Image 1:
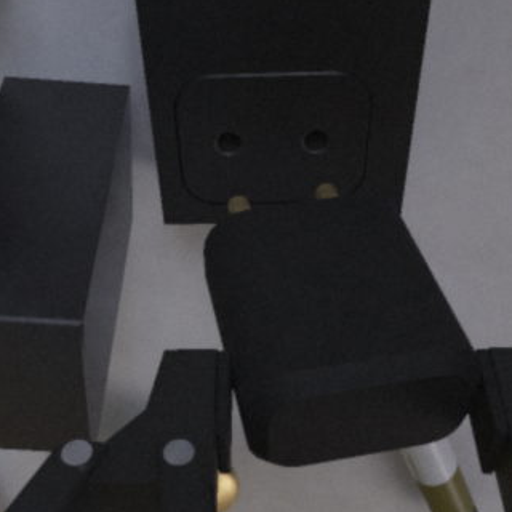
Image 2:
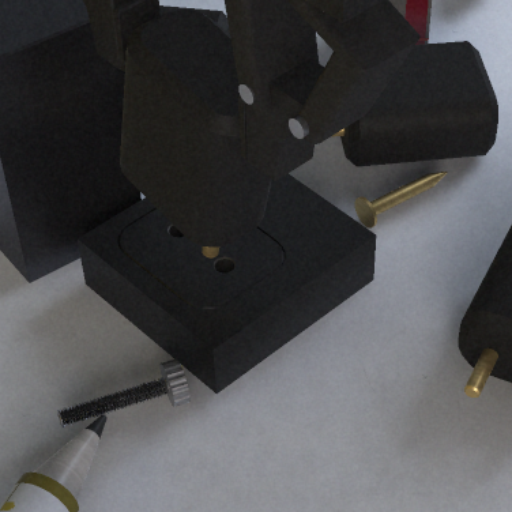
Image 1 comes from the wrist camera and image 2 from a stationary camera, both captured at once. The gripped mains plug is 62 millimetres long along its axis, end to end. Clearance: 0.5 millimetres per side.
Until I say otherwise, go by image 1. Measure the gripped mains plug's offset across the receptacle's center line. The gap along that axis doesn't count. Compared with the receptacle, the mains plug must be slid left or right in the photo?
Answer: Left
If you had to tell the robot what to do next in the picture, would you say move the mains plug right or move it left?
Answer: I'd say move it left.
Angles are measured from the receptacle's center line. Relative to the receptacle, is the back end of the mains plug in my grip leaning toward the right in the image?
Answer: Yes
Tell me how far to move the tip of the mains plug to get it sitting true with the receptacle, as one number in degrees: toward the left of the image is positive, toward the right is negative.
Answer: -11.9°
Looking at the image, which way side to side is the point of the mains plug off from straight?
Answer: Left
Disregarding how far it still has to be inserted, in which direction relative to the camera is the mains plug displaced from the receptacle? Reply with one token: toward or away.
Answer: away
